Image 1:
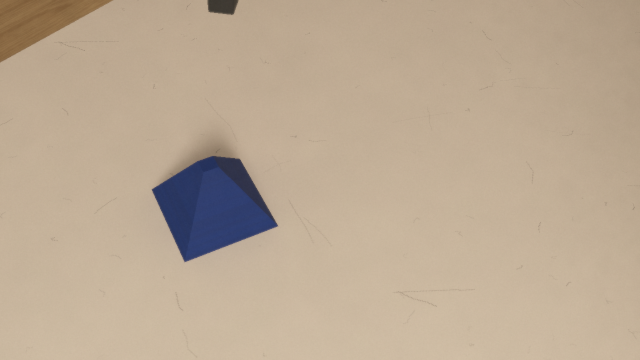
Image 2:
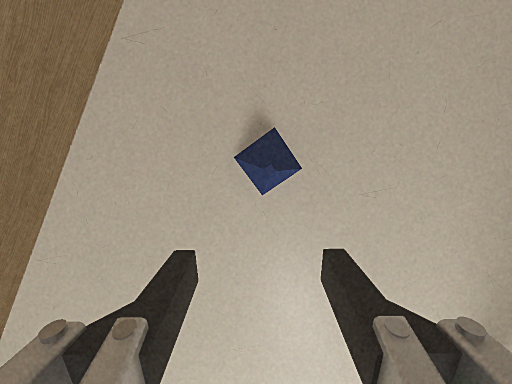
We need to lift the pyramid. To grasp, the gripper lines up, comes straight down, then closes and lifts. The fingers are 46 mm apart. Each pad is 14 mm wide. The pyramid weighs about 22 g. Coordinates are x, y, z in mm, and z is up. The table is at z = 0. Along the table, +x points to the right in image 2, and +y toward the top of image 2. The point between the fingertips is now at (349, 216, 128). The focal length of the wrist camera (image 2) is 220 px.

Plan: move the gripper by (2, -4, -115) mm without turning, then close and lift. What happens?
It slips out of the fingers as they lift.

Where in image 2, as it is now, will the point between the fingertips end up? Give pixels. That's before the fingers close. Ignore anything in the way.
(260, 186)

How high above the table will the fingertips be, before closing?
13 mm

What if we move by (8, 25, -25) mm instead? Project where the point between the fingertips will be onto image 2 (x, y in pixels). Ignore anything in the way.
(277, 183)

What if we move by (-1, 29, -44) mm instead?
(256, 166)

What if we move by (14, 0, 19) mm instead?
(310, 308)

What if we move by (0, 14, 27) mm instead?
(260, 288)
